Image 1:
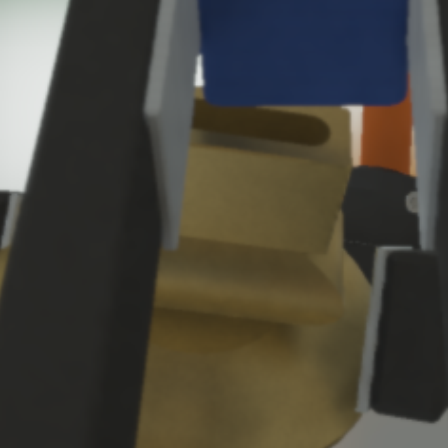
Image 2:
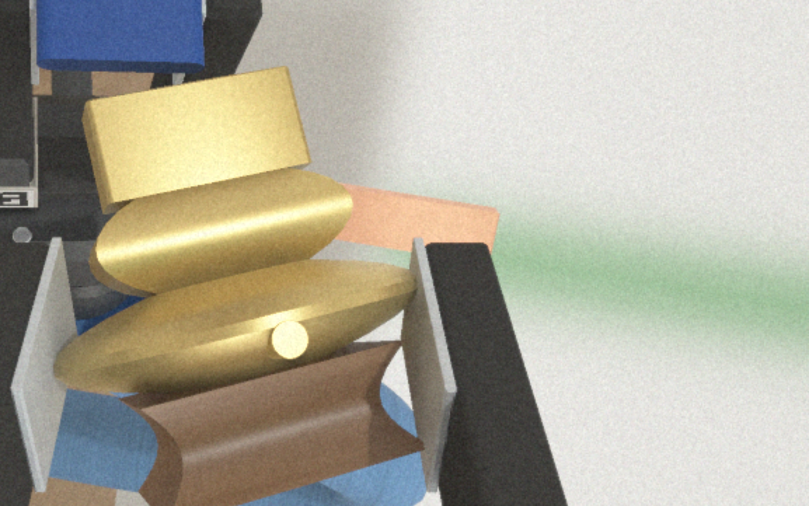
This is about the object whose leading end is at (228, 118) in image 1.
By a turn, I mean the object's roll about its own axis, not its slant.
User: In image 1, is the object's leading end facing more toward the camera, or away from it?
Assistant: Toward

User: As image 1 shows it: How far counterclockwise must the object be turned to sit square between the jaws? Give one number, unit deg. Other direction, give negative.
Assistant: -14
